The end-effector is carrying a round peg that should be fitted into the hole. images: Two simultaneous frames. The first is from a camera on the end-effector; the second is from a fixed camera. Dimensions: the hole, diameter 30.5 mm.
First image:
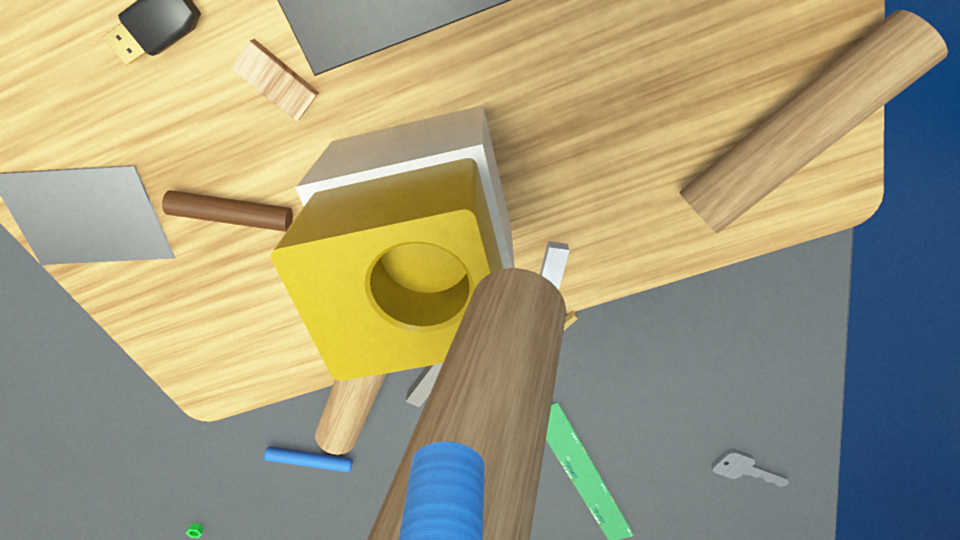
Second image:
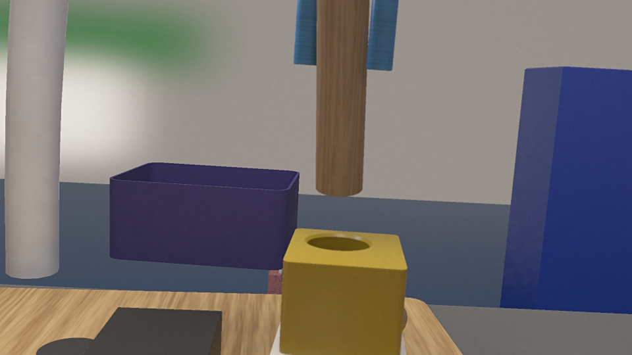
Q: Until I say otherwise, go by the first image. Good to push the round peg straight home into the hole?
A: Not yet. Tilt the round peg's rear end 13° right, pivoting on its tip. Move the round peg 28.0 mm left and 10.4 mm farther from the camera. Then guide it straight in.
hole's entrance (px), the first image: [419, 289]
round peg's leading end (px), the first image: [518, 308]
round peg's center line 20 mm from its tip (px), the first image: [503, 359]
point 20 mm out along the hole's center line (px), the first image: [411, 330]
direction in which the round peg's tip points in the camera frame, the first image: [0.23, -0.53, 0.82]
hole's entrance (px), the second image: [338, 241]
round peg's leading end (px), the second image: [339, 187]
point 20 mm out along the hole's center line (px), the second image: [341, 201]
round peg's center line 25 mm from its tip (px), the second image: [340, 142]
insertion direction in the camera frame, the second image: [-0.05, 0.99, 0.16]
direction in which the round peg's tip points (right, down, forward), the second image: [-0.01, 0.93, 0.37]
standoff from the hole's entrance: 21.6 mm
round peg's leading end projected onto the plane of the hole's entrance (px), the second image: [336, 227]
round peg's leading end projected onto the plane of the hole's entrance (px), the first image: [514, 265]

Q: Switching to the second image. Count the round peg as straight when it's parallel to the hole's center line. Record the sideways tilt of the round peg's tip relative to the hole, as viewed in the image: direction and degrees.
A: Right, 2°

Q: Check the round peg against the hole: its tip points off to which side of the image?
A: Right

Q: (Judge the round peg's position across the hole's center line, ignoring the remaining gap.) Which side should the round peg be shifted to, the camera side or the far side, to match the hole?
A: The camera side, 29.9 mm.

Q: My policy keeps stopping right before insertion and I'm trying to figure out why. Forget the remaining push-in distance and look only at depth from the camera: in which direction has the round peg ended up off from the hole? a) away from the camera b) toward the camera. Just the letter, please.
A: a

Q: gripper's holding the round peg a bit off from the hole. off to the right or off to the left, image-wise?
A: to the left

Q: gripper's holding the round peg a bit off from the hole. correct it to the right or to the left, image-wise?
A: to the right
